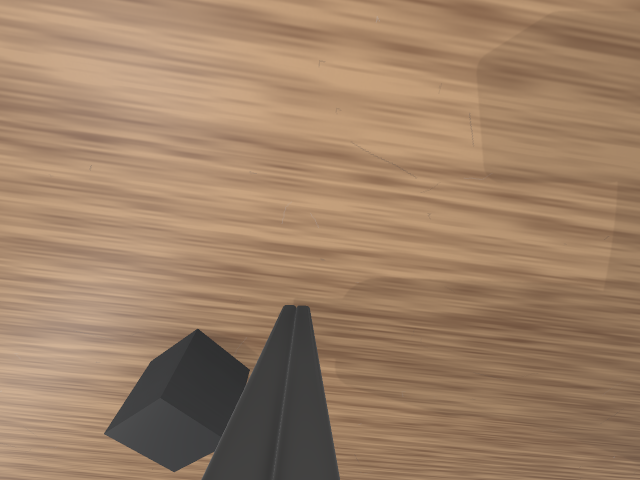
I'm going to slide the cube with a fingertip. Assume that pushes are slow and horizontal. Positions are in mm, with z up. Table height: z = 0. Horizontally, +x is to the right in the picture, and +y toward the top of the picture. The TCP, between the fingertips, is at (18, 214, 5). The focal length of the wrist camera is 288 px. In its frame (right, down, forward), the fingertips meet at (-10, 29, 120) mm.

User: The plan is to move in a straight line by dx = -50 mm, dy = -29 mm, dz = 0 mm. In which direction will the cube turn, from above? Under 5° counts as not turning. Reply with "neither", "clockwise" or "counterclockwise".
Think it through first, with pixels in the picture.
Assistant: The push goes from (296, 310) to (191, 359).
In the picture, it goes mostly left.
The center of mass is at (186, 397). Projected to the push's height, it's at (196, 374).
The push's line passes above the center of mass.
Pushing left, above the center of mass, turns it counterclockwise.
Answer: counterclockwise

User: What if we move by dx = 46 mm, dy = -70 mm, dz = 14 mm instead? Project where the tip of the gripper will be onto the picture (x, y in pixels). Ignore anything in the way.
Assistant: (395, 444)

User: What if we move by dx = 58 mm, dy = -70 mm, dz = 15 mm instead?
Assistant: (422, 447)
